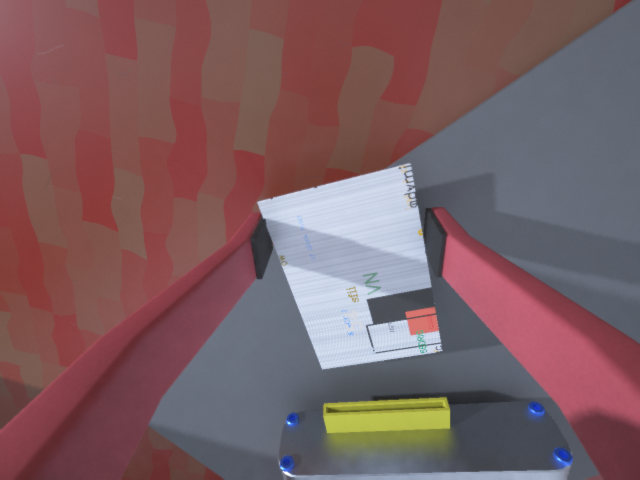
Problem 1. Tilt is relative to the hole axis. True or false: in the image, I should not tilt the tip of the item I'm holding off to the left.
False
